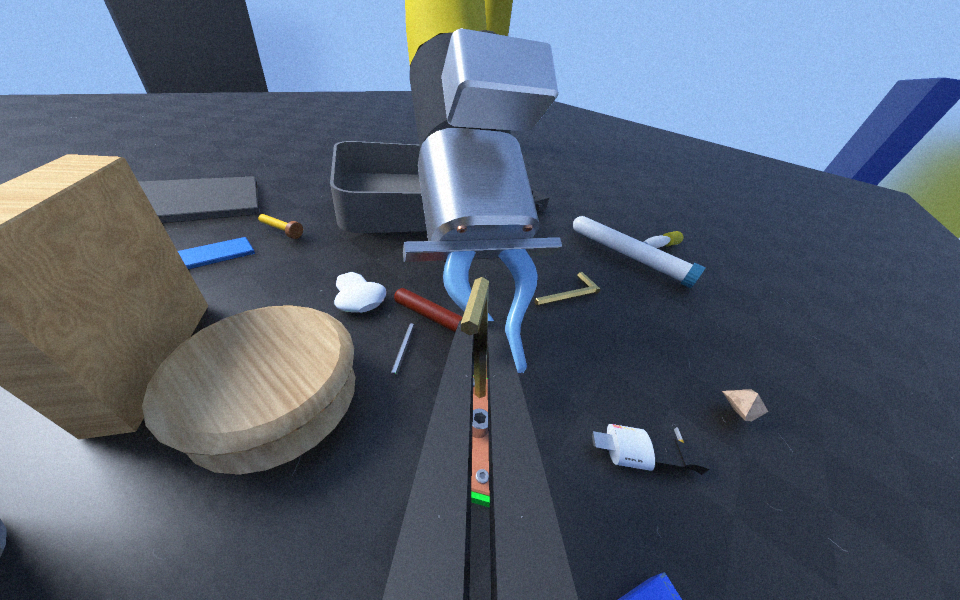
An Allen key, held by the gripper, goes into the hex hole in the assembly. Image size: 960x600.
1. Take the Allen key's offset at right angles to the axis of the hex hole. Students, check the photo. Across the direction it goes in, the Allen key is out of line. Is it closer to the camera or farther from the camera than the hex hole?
Farther
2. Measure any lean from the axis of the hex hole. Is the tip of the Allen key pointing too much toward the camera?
No
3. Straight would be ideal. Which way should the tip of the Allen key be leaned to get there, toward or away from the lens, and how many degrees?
Toward the lens, 2°
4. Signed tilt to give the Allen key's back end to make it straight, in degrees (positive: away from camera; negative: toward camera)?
+2°
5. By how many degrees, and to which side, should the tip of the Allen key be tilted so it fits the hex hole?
8° to the left
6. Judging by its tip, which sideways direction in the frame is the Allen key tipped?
Right
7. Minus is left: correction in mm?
2.4 mm
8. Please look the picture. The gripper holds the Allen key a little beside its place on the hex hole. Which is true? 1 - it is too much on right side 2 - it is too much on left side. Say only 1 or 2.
2
